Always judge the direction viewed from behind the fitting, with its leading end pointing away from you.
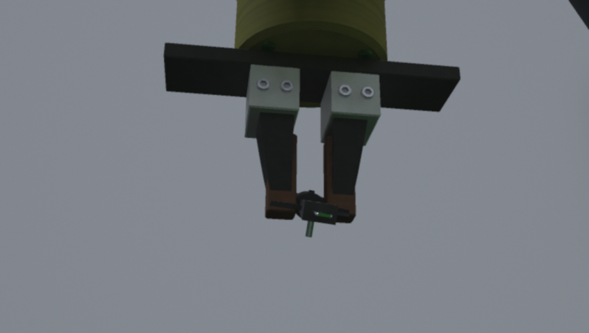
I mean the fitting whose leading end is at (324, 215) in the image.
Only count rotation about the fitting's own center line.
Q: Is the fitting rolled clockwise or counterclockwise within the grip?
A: counterclockwise
